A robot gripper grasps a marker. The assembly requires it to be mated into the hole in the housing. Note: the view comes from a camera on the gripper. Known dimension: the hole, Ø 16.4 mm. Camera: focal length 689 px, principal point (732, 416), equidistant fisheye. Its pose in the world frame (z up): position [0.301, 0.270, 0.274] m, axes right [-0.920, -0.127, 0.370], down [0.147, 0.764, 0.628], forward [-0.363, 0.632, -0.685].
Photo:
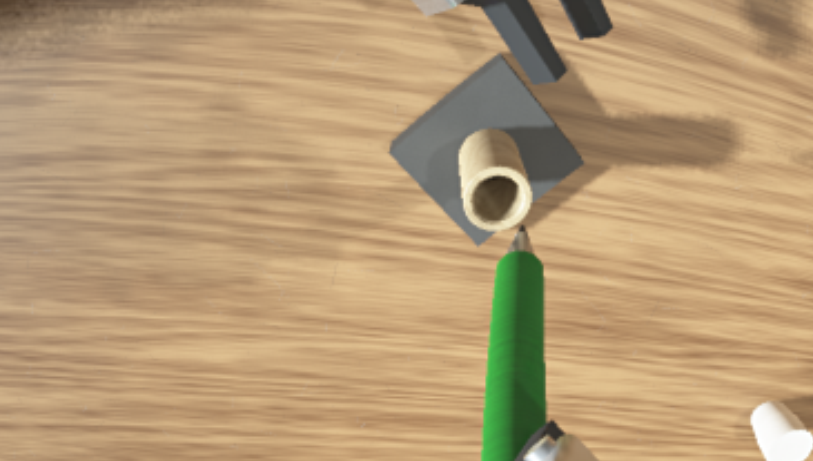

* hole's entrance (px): (498, 199)
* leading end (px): (522, 226)
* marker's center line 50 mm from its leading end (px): (517, 318)
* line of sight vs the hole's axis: 22°
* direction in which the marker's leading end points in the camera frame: [-0.22, -0.68, 0.70]
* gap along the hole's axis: 14.5 mm
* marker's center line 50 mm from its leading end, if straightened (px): (546, 307)
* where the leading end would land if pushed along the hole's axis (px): (517, 209)

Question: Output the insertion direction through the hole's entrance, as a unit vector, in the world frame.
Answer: [0.00, 0.00, -1.00]

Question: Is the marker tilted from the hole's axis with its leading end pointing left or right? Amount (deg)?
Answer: right, 9°

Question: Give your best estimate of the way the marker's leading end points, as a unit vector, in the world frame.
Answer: [-0.15, -0.05, -0.99]

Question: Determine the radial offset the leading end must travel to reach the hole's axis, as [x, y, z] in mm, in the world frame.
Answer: [6.4, -4.1, 0.0]

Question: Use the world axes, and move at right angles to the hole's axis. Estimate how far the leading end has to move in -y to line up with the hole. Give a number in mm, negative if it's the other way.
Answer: 4.1

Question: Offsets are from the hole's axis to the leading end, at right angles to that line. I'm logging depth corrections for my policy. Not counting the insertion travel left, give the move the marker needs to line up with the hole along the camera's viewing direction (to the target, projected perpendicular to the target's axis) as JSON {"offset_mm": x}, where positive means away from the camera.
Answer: {"offset_mm": -5.3}
